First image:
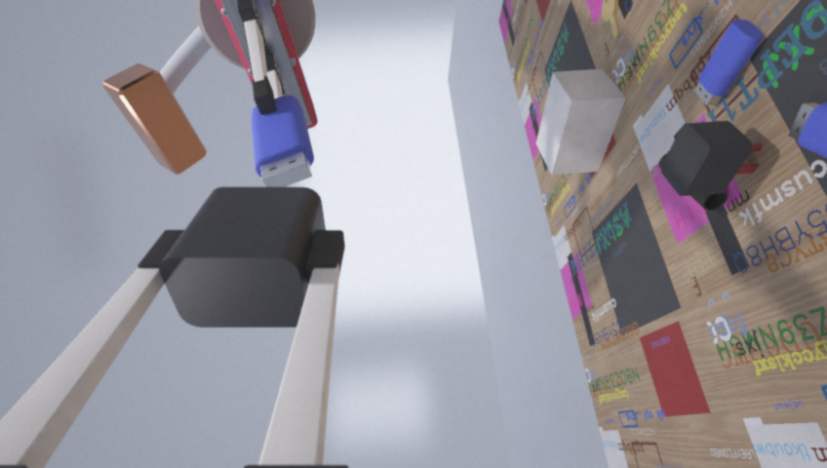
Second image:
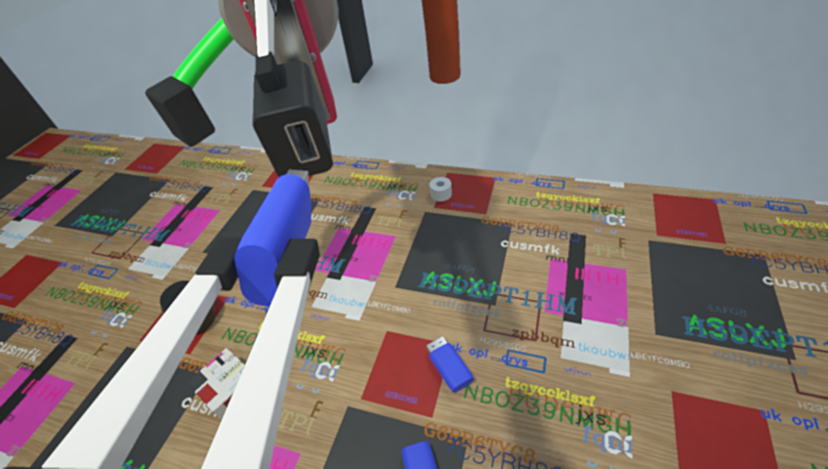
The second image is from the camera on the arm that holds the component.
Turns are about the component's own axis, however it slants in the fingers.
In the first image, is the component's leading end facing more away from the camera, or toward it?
toward
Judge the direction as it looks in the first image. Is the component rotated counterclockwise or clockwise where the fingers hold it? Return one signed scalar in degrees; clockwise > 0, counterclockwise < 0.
-5.4
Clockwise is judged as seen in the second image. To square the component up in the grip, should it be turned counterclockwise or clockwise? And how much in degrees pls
counterclockwise, 5.4°
